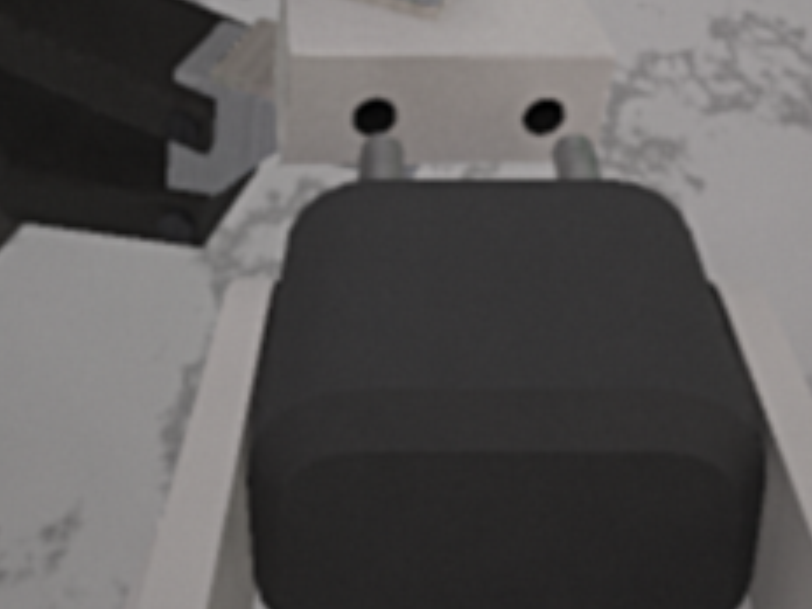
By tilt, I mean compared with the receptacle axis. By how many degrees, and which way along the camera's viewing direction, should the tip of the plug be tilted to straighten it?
3° toward the camera
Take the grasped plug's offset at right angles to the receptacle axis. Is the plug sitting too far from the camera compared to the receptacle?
No
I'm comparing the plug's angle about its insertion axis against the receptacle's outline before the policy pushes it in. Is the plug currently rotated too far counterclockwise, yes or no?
Yes.
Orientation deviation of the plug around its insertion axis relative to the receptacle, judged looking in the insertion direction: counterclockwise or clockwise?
counterclockwise
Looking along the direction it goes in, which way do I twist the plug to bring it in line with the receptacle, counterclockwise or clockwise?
Twist it 7° clockwise.
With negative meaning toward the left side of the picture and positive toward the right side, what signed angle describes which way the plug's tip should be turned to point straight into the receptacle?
-9°
